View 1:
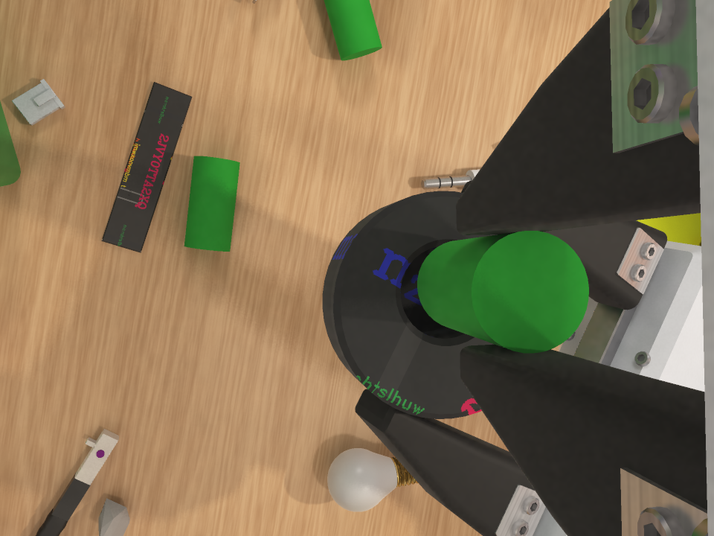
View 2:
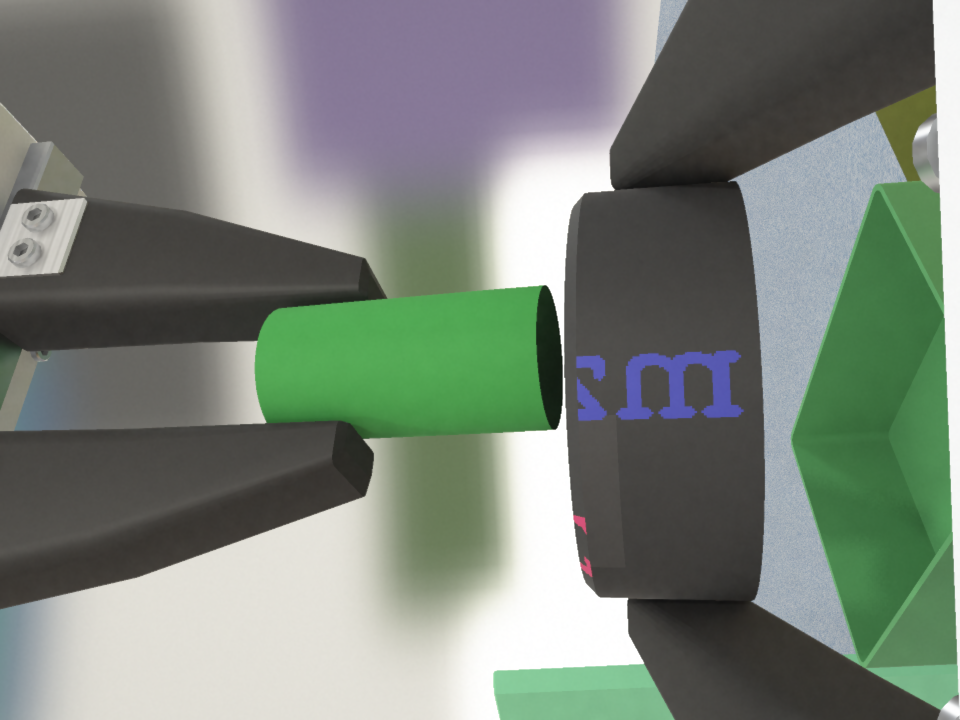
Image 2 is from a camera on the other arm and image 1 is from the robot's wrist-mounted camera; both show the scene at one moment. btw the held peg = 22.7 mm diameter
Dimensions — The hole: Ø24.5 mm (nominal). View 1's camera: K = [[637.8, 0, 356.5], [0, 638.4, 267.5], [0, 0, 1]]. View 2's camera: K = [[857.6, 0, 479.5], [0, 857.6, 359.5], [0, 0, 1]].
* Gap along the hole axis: 5.2 mm
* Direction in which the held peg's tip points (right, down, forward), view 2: [0.96, -0.07, -0.26]
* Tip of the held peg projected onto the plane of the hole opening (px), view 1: (454, 284)
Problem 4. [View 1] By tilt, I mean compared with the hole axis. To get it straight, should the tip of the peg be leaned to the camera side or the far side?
Lean it 3° to the camera side.
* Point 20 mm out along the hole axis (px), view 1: (475, 296)
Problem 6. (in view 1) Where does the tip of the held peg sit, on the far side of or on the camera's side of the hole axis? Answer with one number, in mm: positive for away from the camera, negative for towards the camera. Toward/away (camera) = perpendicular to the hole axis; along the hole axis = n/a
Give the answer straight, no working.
1.5
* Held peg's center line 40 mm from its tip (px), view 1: (520, 290)
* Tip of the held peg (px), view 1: (460, 284)
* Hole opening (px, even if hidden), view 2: (585, 374)
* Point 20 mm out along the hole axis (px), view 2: (459, 378)
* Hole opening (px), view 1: (447, 292)
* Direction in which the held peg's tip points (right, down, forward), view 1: [-0.13, 0.00, 0.99]
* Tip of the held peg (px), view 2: (550, 357)
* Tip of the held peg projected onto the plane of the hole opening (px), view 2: (584, 356)
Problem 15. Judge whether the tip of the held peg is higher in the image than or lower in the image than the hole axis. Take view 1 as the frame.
Higher
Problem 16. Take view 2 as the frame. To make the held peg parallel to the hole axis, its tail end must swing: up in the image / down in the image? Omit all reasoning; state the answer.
Up
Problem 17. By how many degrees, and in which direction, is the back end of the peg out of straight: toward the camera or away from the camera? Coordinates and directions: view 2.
3°, away from the camera
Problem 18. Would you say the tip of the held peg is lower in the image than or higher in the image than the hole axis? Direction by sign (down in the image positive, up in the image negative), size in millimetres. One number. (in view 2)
-2.8
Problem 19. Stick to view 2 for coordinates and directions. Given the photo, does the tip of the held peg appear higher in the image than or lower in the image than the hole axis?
Higher
